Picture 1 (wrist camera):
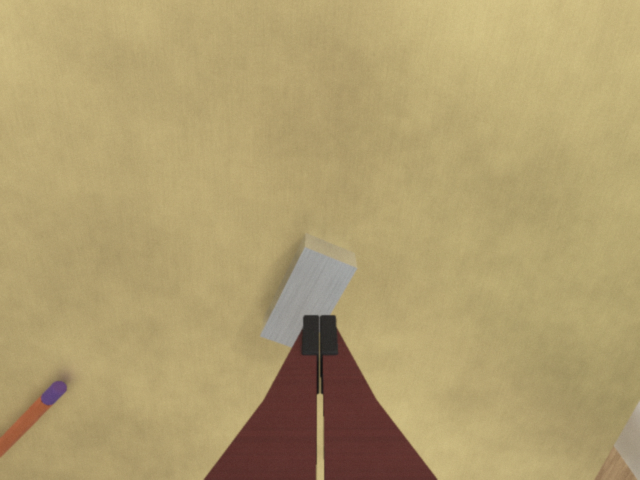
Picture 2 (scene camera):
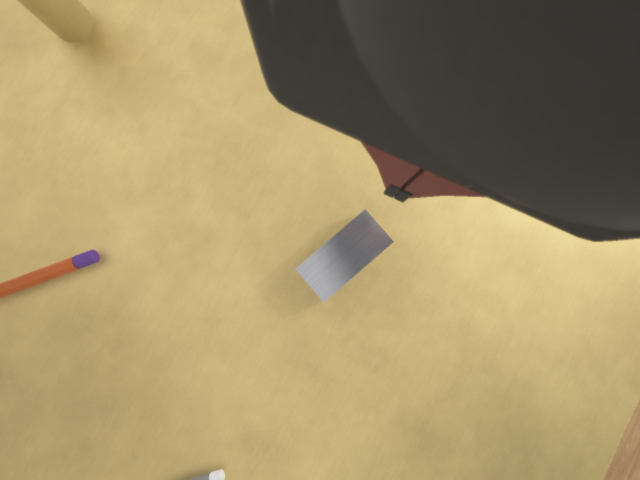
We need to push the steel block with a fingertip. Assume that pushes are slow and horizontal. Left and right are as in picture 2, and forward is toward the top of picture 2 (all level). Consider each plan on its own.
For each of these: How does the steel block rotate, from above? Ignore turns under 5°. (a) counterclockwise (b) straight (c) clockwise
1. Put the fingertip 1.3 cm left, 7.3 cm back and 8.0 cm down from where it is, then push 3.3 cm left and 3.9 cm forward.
c
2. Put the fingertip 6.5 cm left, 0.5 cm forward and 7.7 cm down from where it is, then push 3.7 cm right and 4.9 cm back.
a
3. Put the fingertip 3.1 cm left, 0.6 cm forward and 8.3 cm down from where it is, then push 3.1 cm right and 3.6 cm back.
c
